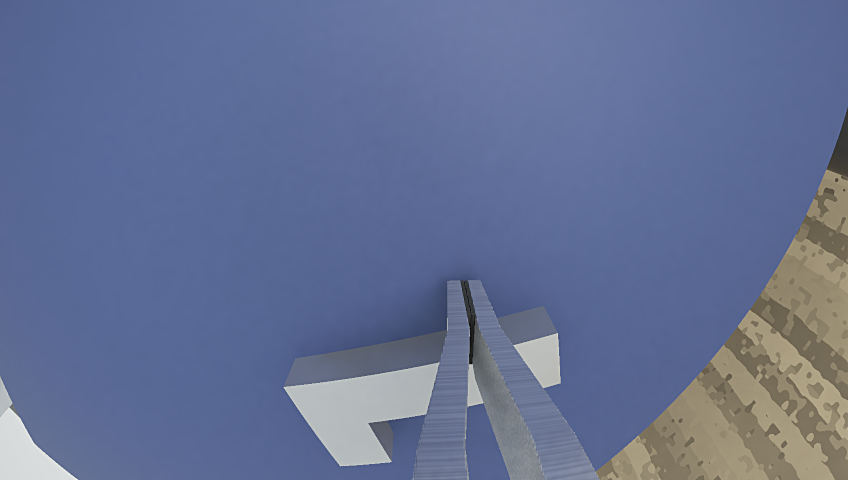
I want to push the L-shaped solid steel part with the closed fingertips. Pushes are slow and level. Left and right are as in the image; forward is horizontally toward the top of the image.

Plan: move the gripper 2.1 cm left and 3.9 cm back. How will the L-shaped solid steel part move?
It slides, and turns clockwise by about 15° (seen from above).

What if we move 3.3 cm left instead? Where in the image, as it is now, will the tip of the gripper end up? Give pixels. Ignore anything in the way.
(377, 305)

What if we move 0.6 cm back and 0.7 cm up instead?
(464, 328)

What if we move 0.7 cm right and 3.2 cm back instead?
(475, 366)
